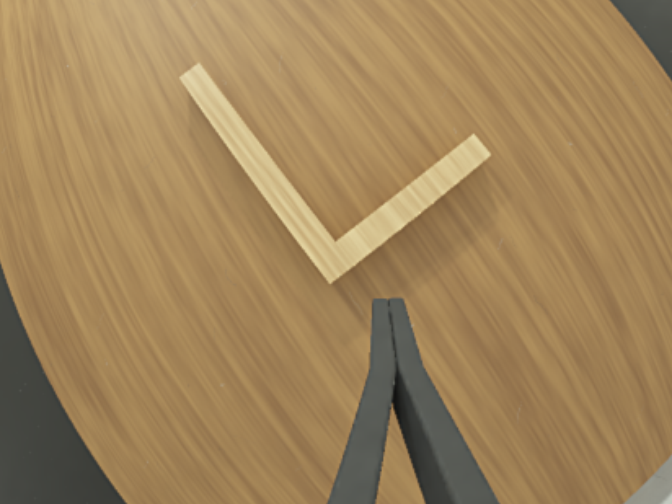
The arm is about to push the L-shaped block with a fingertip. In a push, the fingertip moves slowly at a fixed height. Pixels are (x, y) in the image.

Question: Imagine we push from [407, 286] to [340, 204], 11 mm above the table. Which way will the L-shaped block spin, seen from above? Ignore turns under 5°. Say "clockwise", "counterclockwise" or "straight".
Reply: straight
